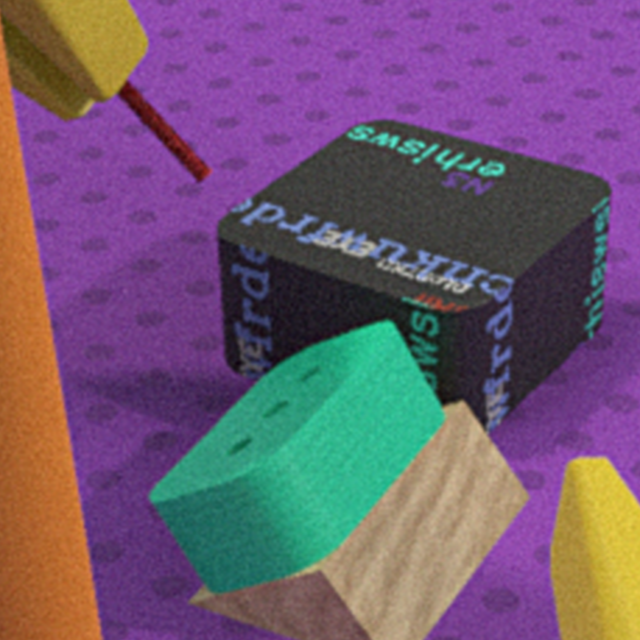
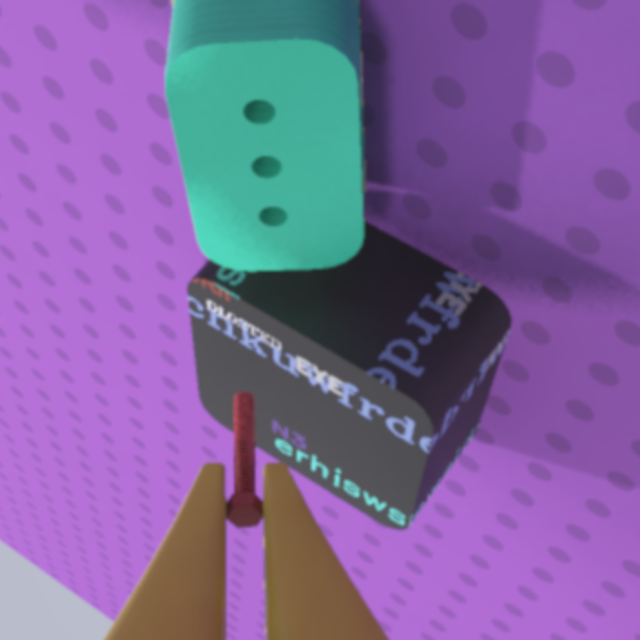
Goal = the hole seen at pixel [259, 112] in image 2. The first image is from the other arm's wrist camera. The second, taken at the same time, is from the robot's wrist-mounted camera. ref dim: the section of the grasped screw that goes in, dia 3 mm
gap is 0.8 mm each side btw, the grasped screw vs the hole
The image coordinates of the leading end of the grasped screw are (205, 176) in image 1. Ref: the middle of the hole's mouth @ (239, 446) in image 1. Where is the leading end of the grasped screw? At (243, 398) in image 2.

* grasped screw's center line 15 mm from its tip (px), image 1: (135, 101)
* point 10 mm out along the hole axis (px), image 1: (203, 389)
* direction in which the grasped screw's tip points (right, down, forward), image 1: [0.66, 0.66, 0.35]
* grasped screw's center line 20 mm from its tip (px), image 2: (244, 504)
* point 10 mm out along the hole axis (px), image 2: (256, 165)
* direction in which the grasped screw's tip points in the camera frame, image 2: [-0.01, -0.74, 0.67]
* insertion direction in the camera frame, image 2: [0.05, -0.87, 0.49]
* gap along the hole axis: 34 mm
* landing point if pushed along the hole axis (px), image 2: (255, 215)
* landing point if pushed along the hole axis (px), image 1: (321, 370)
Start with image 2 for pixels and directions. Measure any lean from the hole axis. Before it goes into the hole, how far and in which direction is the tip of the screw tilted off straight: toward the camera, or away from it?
13° away from the camera
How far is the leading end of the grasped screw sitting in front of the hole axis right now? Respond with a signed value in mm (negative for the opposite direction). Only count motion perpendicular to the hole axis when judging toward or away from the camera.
-21
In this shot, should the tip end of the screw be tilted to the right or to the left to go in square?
It should be tilted to the right.
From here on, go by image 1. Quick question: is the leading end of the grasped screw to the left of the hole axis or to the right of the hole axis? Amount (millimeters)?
right, 16 mm
